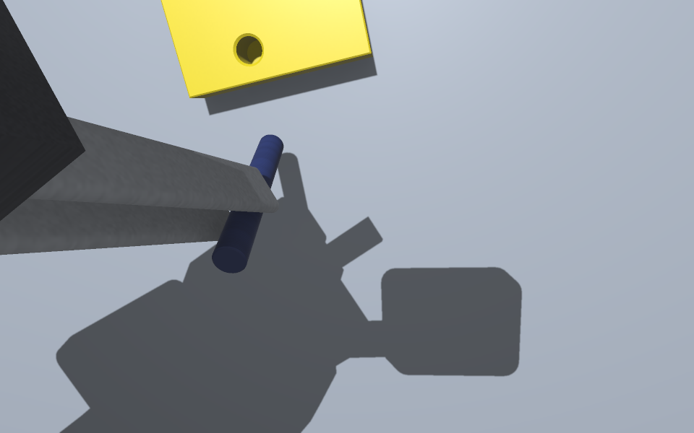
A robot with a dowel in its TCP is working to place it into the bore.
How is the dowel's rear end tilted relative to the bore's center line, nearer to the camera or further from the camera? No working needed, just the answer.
Nearer
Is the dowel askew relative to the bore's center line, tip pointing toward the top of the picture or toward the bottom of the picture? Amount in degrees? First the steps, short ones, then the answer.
Tip at [271, 145]
50 mm back along its center line: [241, 226]
If it were straight, that would be at [224, 165]
The difference has a component of 64.5 px toward the bottom of the picture
At about 3.72 px/mm, that's 64.5 / 3.72 = 17.3 mm
Its rear end leans asin(17.3 / 50) = 20° that way, so its tip points toward the top of the picture
So: Up, 20°
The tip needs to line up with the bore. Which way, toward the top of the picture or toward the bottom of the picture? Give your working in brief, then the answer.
Tip at [271, 145], bore at [248, 50]
Gap along the axis ≈ 1.5 mm
Pushed straight in, it lands at [272, 144]
Its miss has a component of 95.4 px toward the bottom of the picture
Scale that way ≈ 2.93 px/mm
Offset = 95.4 / 2.93 = 32.6 mm
So: Up
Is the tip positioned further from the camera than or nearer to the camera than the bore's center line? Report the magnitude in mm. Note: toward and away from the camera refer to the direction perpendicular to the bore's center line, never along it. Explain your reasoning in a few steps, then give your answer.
Tip at [271, 145], bore at [248, 50]
Gap along the axis ≈ 1.5 mm
Pushed straight in, it lands at [272, 144]
Its miss has a component of 17.2 px nearer to the camera
Scale that way ≈ 2.77 px/mm
Offset = 17.2 / 2.77 = 6.2 mm
So: Nearer, 6.2 mm
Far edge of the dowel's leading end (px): [260, 145]
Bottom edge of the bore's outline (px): [249, 64]
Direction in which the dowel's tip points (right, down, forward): [0.04, -0.58, 0.82]
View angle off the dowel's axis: 28°
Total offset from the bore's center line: 33.1 mm
